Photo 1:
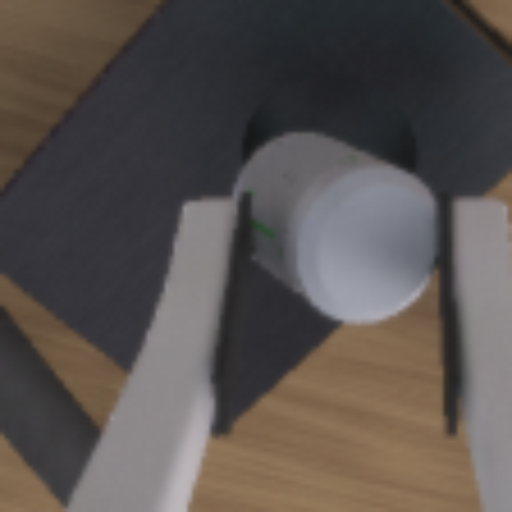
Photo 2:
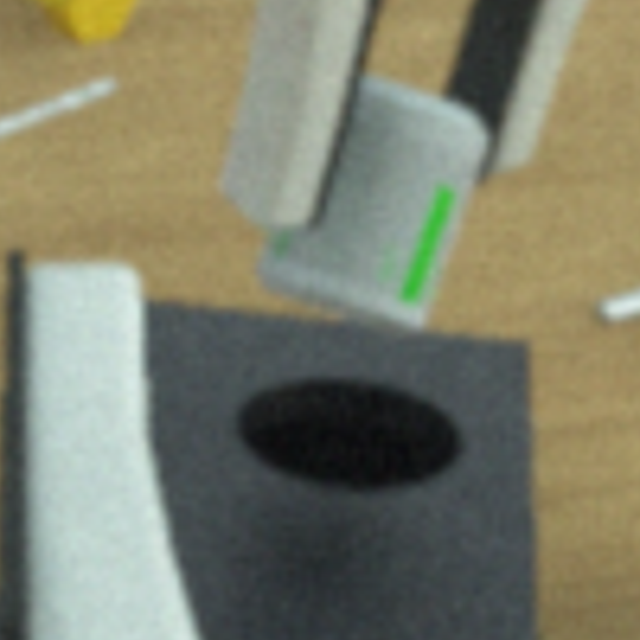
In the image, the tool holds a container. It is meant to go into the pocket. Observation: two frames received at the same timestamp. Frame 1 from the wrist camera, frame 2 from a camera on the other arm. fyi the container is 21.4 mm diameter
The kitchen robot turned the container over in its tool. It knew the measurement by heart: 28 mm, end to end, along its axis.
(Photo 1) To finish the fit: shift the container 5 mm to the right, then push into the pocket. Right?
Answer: No. Swing the container's tail end 26° to the left and 14° away from the viewer, pivoting on its leading end. Then make that move, and slide it straight in.
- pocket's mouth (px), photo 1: (329,158)
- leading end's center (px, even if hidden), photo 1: (293,199)
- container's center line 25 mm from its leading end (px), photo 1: (368,244)
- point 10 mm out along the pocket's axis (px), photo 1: (326,182)
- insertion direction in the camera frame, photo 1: [0.00, -0.44, 0.90]
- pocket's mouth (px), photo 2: (349,432)
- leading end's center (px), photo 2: (332,314)
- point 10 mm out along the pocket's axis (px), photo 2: (357,361)
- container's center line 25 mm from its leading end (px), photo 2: (401,119)
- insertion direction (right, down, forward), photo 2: [-0.04, 0.89, 0.45]
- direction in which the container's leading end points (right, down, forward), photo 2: [-0.33, 0.94, 0.05]
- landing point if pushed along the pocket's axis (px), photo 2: (319,439)
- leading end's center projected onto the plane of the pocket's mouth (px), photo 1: (301,155)
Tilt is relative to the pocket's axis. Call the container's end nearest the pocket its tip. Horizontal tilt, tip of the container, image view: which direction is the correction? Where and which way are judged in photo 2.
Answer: Right
